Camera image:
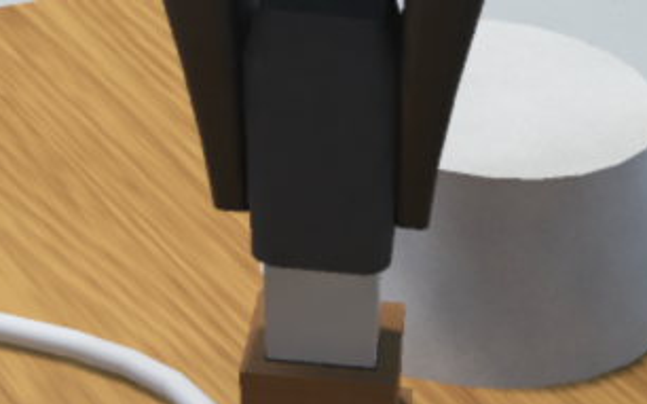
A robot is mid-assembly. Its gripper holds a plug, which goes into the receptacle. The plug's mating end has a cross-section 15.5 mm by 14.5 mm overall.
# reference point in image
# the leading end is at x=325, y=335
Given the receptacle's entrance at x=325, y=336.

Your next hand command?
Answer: It's lined up and straight, so slide it straight in.
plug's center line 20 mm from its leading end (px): x=326, y=211

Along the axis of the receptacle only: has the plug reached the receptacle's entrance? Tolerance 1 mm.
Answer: yes
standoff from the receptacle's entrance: 0.2 mm
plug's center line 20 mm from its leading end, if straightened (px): x=326, y=211
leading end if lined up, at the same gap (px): x=325, y=334
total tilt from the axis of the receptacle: 0°
